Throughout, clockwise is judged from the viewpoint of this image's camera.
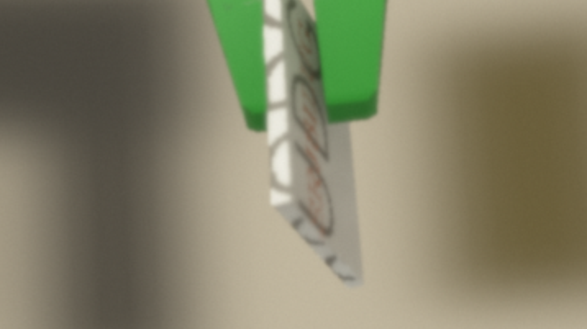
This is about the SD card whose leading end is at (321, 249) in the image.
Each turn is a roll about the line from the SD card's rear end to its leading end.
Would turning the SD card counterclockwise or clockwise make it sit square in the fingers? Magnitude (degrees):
clockwise, 17.0 deg
